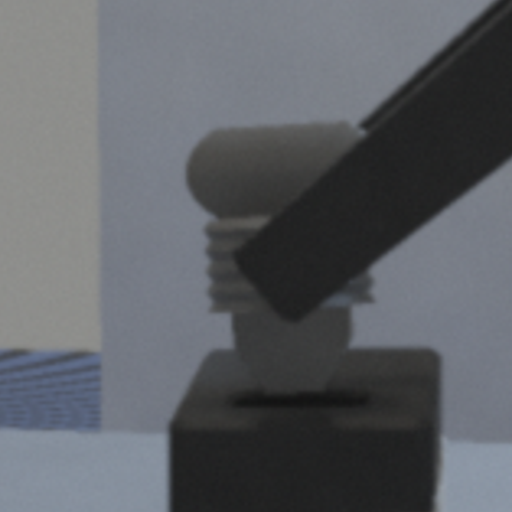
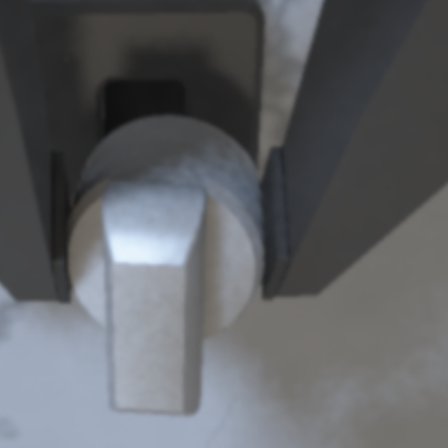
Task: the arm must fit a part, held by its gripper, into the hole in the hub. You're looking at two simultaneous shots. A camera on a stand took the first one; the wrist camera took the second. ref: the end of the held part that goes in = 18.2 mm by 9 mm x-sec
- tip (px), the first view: x=296, y=391
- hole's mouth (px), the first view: x=299, y=398
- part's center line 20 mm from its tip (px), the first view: x=289, y=263
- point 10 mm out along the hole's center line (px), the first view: x=299, y=335
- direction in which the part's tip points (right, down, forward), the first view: [0.06, 1.00, -0.05]
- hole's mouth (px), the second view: x=144, y=151
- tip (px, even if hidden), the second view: x=179, y=157
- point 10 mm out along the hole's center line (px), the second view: x=147, y=182
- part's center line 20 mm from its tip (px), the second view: x=166, y=234
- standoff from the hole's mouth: 2.1 mm
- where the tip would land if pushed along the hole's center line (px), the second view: x=178, y=151
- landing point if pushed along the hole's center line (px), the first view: x=296, y=404

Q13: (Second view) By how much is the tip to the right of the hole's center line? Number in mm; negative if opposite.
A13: +4.7

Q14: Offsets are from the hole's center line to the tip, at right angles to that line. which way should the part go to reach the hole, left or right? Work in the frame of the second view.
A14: left

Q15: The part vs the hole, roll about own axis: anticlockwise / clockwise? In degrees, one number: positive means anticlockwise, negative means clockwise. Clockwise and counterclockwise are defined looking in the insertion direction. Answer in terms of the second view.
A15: 0

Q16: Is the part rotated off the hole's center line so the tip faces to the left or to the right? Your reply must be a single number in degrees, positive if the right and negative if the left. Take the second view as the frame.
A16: +8

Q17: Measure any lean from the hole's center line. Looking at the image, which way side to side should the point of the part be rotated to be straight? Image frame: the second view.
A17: Left

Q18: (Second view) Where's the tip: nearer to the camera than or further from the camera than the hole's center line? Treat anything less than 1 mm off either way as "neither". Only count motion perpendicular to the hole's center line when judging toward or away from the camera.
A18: neither

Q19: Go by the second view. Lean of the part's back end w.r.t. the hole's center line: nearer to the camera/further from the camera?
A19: further
